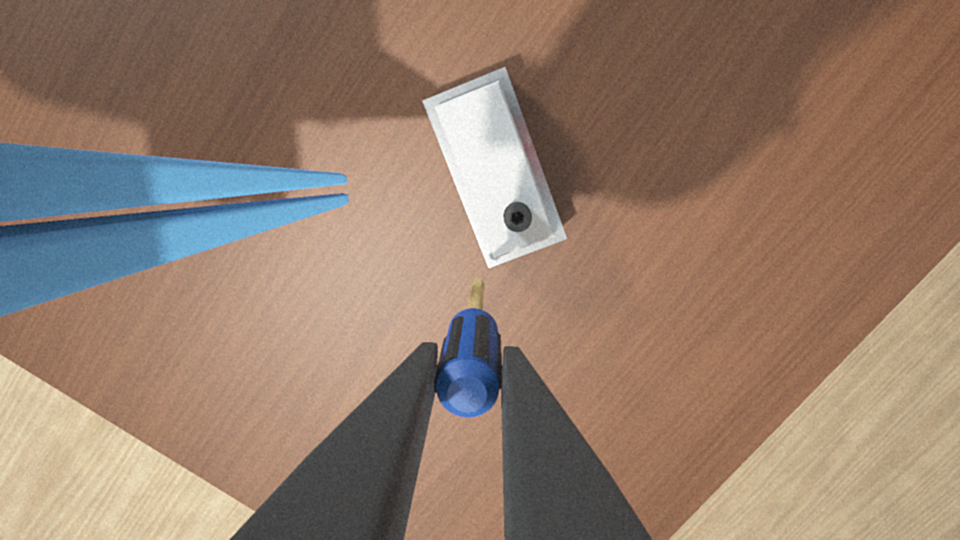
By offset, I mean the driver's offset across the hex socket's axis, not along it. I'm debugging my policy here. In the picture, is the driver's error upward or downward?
Downward
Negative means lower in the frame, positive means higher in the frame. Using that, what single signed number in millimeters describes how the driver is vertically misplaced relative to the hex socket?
-24.9 mm
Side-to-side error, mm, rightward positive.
-15.8 mm
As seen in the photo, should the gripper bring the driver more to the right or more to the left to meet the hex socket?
It should bring it more to the right.
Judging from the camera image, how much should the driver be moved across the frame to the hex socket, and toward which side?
15.8 mm toward the right
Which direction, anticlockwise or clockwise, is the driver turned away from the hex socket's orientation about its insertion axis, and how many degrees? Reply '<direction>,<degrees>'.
clockwise,24
